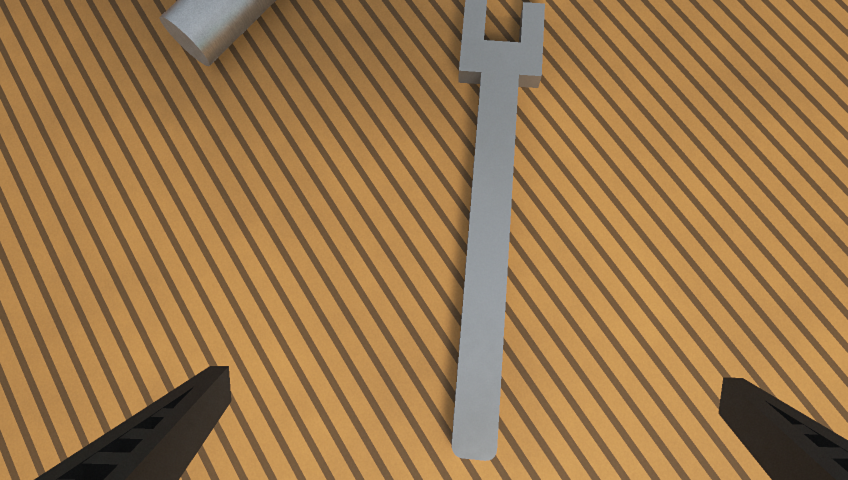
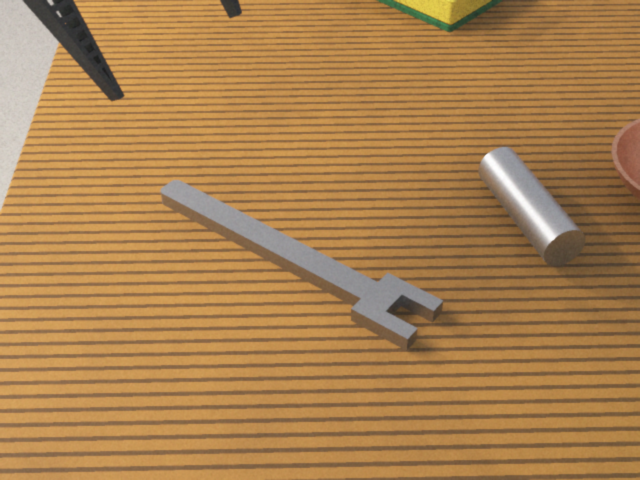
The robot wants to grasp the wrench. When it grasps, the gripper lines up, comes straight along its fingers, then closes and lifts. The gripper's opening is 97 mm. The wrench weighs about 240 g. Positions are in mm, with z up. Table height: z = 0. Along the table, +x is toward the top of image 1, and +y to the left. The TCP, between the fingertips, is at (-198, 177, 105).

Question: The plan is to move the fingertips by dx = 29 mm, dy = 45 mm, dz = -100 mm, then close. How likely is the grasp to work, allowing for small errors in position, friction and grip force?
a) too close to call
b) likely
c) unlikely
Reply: c

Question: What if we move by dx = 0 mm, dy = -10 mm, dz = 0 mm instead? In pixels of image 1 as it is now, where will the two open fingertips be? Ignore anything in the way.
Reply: (281, 383) and (773, 395)

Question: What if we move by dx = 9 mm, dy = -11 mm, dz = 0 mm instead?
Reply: (287, 340) and (770, 350)

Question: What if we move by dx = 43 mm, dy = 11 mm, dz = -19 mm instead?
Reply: (230, 214) and (616, 219)

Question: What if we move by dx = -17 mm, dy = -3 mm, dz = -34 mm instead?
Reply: (285, 462) and (680, 473)

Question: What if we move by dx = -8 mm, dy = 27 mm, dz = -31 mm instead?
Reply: (162, 425) and (554, 436)

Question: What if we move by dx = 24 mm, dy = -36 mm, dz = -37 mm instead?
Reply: (417, 300) and (781, 307)

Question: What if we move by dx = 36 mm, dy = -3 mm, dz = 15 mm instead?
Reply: (234, 189) and (743, 195)
